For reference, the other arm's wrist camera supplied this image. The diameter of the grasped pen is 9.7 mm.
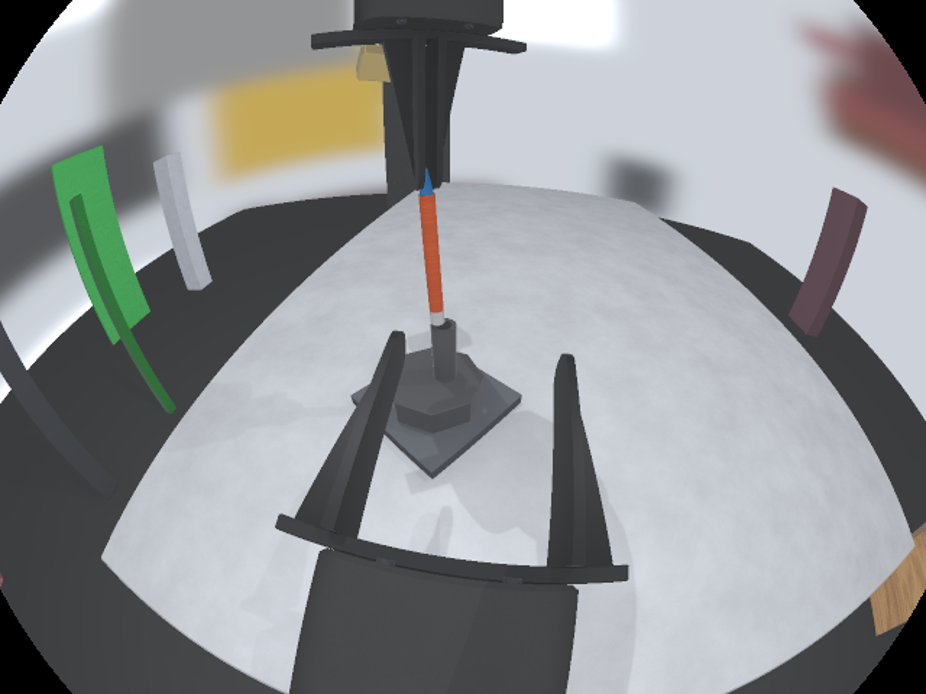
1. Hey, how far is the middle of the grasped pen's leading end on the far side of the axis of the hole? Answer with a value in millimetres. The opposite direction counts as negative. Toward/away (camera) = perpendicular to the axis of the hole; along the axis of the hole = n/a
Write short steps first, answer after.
Leading end at [437, 323], hole at [443, 325]
Gap along the axis ≈ 2.8 mm
Pushed straight in, it lands at [438, 326]
Its miss has a component of 1.0 px closer to the camera
Scale that way ≈ 0.79 px/mm
Offset = 1.0 / 0.79 = 1.3 mm
=> -1.3
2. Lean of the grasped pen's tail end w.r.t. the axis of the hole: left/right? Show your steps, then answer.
Leading end at [437, 323]
50 mm back along its center line: [431, 255]
If it were straight, that would be at [435, 256]
The difference has a component of 3.9 px left
At about 1.61 px/mm, that's 3.9 / 1.61 = 2.4 mm
Its tail end leans asin(2.4 / 50) = 3° that way, so its leading end points right
=> Left
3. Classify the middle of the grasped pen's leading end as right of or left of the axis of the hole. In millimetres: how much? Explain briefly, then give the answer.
Leading end at [437, 323], hole at [443, 325]
Gap along the axis ≈ 2.8 mm
Pushed straight in, it lands at [438, 326]
Its miss has a component of 5.5 px left
Scale that way ≈ 1.42 px/mm
Offset = 5.5 / 1.42 = 3.9 mm
=> Left, 3.9 mm
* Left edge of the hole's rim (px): [435, 325]
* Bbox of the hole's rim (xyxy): [435, 320, 451, 329]
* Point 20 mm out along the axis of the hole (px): [442, 300]
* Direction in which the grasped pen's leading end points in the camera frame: [0.04, 0.81, 0.59]
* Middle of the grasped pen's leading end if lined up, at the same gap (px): [443, 321]
